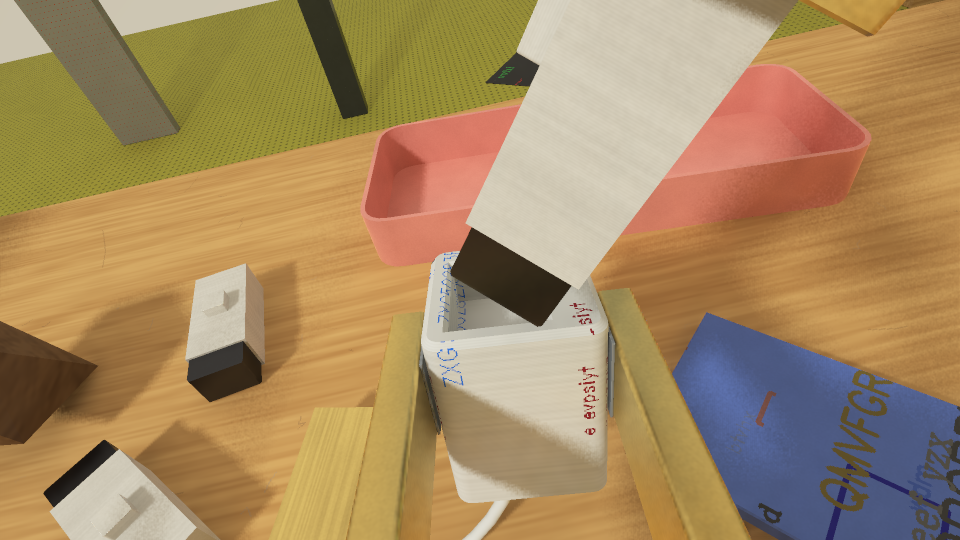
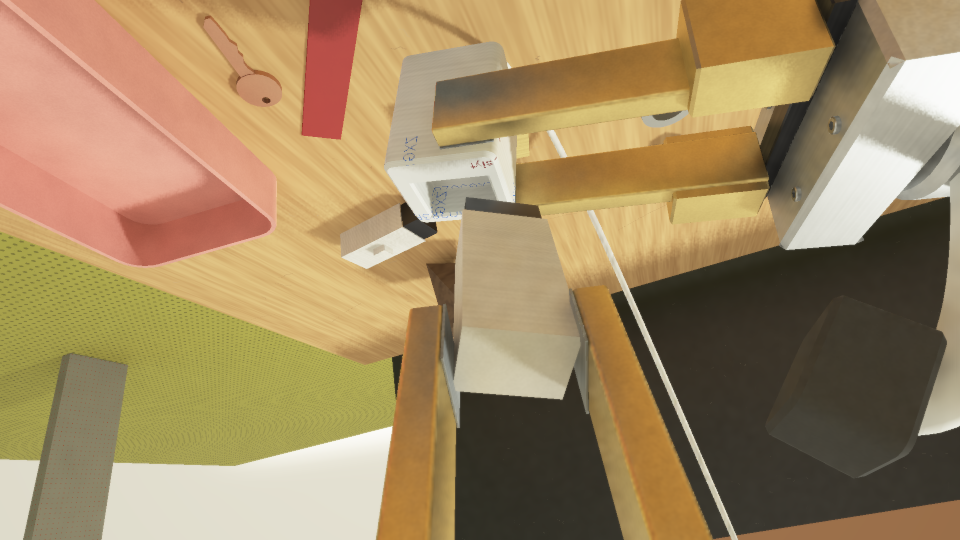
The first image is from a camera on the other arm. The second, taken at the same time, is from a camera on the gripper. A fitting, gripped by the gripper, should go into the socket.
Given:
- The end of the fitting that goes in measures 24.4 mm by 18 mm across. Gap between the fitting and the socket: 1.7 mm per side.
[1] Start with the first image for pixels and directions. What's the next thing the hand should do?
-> Swing the fitting's tail end 28° to the left and 14° away from the viewer, pivoting on its tip. Twist it 22° anticlockwise, as seen from its tail end. Shift the fitting 4.8 mm to the left and 17.3 mm away from the viewer. Then slide it straight in.

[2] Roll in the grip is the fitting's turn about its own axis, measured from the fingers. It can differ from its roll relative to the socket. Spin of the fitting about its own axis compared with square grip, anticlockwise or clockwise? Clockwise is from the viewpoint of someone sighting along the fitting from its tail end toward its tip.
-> Clockwise

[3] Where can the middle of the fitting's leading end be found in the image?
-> (514, 265)

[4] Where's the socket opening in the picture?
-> (494, 287)

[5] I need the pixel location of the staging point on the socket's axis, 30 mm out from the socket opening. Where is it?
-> (477, 166)

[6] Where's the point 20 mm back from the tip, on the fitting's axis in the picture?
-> (564, 182)

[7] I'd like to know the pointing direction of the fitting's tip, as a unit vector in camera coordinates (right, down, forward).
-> [-0.37, 0.68, 0.64]

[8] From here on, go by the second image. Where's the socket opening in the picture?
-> (457, 197)

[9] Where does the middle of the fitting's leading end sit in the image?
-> (497, 223)

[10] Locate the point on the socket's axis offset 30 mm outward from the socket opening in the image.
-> (450, 269)

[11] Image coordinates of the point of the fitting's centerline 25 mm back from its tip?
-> (502, 262)

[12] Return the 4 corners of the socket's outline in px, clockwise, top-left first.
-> (412, 184), (487, 177), (499, 210), (431, 216)

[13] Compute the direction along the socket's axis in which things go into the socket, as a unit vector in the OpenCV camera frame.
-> [0.06, -0.90, 0.43]

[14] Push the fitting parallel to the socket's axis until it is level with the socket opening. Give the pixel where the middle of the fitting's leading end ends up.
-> (499, 185)

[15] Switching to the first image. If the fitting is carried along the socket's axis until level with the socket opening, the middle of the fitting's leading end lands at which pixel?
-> (521, 330)

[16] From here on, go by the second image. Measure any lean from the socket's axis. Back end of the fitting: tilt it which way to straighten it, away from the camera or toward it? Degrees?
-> Away from the camera, 31°
